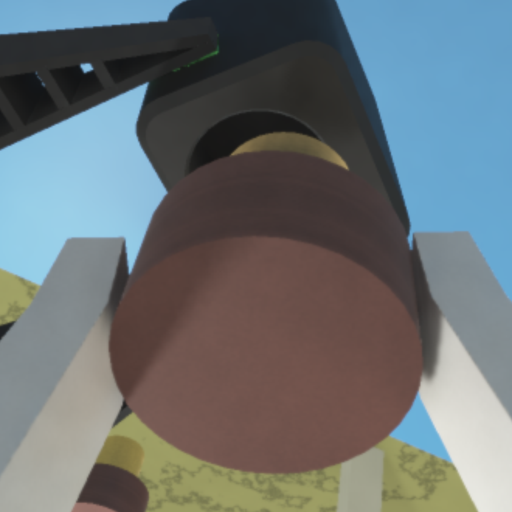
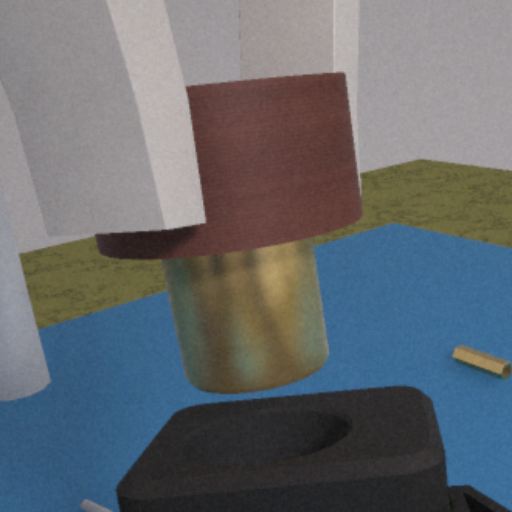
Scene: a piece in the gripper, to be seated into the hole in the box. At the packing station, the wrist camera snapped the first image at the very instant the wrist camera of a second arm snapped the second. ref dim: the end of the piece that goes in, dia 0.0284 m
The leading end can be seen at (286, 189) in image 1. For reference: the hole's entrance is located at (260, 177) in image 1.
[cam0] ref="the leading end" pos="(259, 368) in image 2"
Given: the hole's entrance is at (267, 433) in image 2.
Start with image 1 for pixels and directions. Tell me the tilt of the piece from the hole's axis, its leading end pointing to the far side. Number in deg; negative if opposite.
0

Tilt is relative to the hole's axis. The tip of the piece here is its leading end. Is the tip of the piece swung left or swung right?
It's swung right.

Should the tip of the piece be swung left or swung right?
It should be swung left.

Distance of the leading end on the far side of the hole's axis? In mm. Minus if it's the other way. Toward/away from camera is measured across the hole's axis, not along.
-3

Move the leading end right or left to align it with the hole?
Left
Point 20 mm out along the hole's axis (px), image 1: (259, 225)
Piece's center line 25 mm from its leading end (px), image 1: (277, 259)
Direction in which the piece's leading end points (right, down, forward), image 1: [0.05, -0.51, 0.86]
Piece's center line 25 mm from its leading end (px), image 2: (237, 244)
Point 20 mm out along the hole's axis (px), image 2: (253, 332)
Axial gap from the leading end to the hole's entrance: 12 mm
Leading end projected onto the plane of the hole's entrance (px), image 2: (266, 422)
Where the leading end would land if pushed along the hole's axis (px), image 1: (285, 163)
